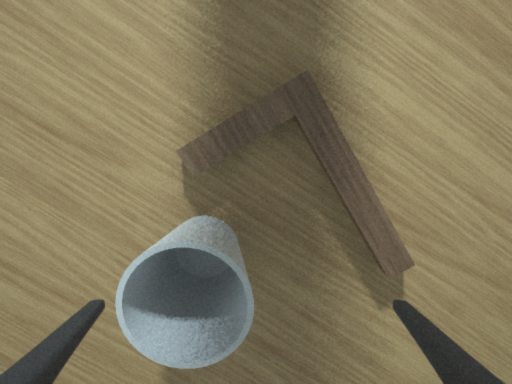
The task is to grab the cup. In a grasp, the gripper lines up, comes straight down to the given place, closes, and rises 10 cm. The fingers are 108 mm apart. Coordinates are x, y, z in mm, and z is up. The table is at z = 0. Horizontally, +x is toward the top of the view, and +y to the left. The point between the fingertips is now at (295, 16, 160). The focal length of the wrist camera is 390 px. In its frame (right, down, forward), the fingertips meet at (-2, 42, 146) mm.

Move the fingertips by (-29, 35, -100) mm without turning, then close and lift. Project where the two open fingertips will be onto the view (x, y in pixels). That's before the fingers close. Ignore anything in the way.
(110, 271) and (279, 271)

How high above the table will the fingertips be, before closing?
60 mm

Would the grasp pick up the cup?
Yes

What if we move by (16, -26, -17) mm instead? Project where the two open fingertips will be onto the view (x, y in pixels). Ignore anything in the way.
(181, 247) and (443, 247)

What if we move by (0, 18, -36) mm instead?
(94, 267) and (328, 268)
